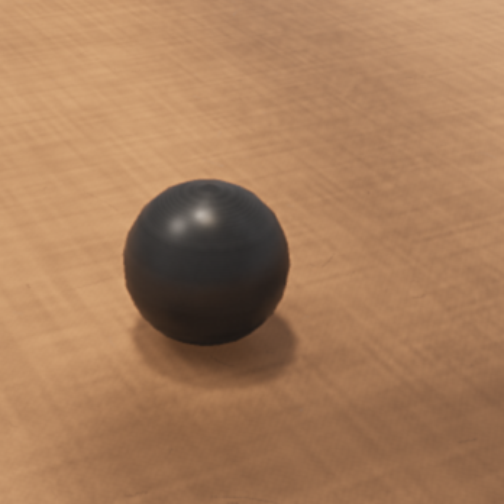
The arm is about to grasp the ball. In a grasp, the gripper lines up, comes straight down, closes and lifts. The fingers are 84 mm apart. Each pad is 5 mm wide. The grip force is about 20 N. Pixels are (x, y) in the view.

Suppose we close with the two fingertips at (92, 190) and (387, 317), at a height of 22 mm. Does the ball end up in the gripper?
Yes
